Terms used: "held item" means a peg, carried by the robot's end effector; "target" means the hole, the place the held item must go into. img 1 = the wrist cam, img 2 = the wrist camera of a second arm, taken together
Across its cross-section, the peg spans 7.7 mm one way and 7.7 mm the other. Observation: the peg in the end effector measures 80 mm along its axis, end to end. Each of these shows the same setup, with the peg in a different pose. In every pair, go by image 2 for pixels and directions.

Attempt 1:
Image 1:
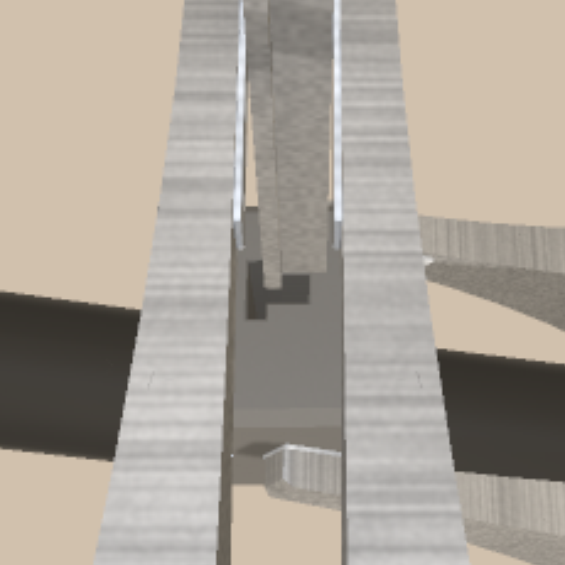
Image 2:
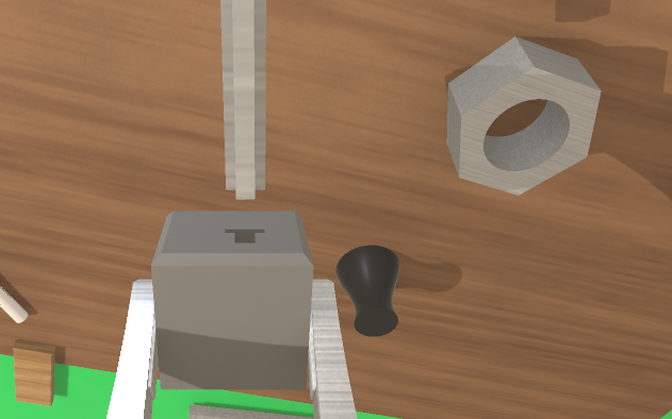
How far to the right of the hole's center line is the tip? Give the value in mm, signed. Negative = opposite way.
0.0

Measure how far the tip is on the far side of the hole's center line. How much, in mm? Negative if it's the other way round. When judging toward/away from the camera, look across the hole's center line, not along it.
-2.7
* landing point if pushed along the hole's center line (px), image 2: [245, 240]
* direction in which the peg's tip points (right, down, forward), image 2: [0.01, 0.86, 0.50]
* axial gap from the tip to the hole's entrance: 9.6 mm

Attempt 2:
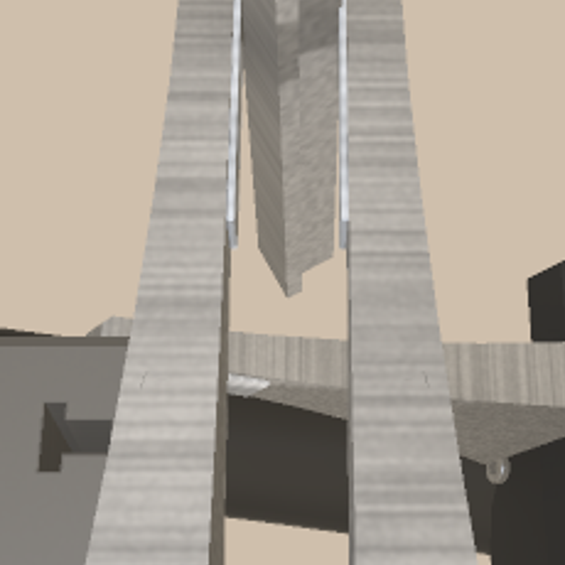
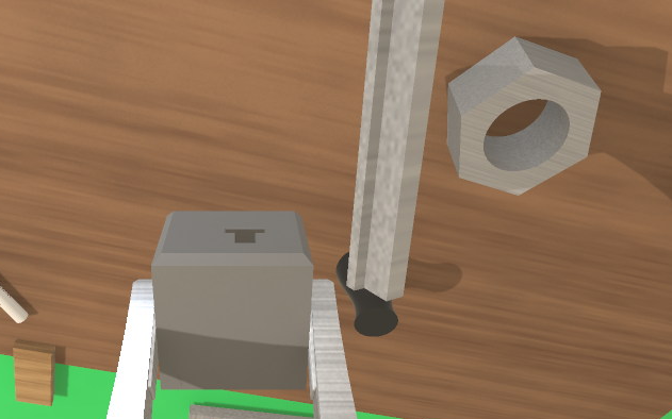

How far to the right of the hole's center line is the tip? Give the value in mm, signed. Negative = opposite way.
25.0

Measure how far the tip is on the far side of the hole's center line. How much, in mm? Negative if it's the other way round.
-23.9
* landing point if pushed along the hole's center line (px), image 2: [378, 292]
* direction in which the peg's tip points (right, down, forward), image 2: [0.00, 0.88, 0.48]
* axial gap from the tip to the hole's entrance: 0.4 mm
